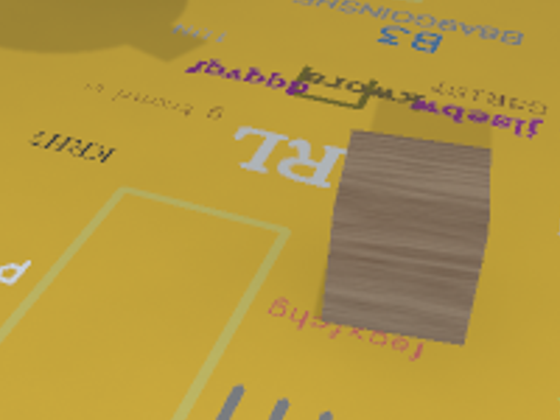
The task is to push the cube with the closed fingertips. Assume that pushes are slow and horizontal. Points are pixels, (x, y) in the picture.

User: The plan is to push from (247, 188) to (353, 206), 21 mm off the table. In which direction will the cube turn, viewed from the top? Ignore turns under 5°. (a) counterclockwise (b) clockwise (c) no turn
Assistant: c
